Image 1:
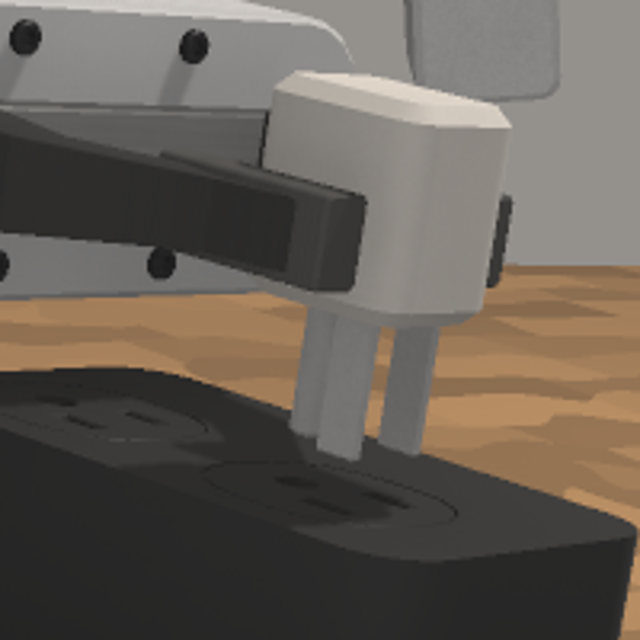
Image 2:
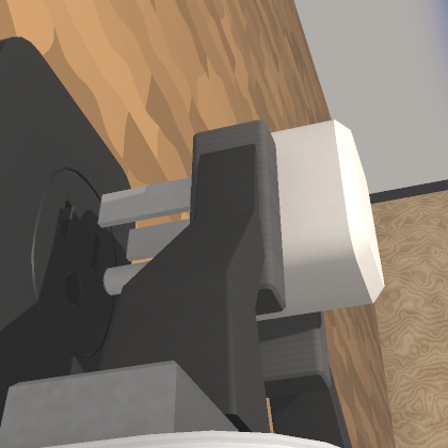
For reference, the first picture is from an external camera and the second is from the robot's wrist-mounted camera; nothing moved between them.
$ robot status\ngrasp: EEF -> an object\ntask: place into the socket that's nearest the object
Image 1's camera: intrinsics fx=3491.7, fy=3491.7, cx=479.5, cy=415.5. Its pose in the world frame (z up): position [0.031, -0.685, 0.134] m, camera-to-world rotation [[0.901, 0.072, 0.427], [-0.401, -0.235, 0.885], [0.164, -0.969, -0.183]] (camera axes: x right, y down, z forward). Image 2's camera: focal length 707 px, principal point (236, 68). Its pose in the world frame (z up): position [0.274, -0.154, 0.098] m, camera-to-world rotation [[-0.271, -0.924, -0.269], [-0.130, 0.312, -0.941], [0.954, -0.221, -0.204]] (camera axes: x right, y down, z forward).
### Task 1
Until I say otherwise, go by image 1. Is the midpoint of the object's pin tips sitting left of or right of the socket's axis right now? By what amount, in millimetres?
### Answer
0 mm
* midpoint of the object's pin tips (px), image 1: (339, 444)
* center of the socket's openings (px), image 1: (329, 493)
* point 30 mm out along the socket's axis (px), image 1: (365, 274)
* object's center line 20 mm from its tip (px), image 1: (362, 298)
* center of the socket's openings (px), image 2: (79, 259)
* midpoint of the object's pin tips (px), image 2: (111, 252)
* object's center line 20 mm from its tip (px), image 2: (213, 234)
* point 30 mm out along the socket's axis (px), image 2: (230, 232)
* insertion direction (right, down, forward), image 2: [-0.95, 0.22, 0.20]
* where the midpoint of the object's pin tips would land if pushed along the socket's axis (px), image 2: (78, 259)
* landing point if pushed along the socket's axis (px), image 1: (331, 493)
